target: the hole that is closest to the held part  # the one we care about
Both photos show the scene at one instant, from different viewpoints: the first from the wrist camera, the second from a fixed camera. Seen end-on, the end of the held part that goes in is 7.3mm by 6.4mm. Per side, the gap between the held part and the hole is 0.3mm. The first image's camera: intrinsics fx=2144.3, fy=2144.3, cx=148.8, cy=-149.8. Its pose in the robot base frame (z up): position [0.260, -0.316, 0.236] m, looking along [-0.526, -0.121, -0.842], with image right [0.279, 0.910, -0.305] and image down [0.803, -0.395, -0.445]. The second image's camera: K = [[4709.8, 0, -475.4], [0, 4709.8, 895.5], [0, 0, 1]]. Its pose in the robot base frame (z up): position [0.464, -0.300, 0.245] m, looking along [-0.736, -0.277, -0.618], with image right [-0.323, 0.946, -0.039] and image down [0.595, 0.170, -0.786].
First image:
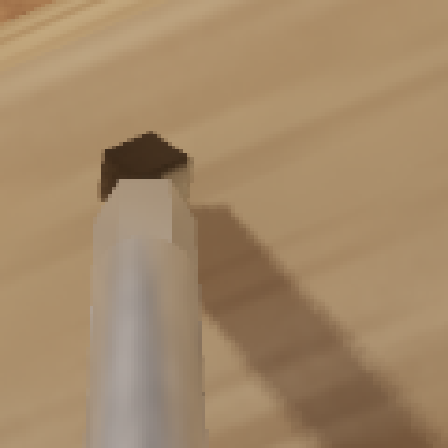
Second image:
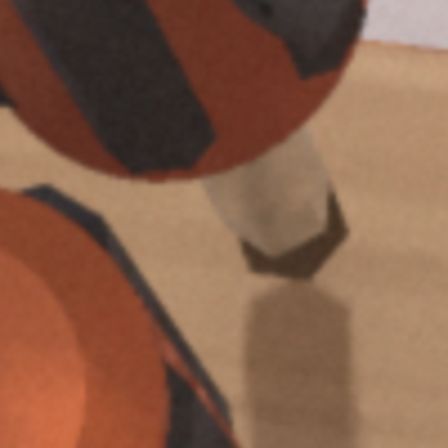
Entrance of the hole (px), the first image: (145, 179)
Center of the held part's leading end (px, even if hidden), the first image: (144, 216)
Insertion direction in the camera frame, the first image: [0.00, -0.30, 0.95]
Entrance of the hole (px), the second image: (289, 225)
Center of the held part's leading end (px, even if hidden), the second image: (278, 202)
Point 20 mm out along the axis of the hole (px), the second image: (253, 154)
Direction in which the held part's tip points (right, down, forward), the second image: [0.27, 0.08, 0.96]
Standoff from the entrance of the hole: 6.3 mm
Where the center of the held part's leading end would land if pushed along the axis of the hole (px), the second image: (289, 224)
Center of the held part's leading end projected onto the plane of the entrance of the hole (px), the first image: (144, 178)
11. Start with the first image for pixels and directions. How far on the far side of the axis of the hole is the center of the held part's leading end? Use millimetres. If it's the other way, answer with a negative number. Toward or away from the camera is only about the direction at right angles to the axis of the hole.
-0.1
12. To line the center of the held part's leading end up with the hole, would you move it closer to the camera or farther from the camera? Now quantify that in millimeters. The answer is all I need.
Farther, 0.1 mm
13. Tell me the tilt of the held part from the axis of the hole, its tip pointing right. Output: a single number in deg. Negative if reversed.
0
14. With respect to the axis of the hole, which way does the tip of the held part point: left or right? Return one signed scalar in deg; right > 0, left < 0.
0
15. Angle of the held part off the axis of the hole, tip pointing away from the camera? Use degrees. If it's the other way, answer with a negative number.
0
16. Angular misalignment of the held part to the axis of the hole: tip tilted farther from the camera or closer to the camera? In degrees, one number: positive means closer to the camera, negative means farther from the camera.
0
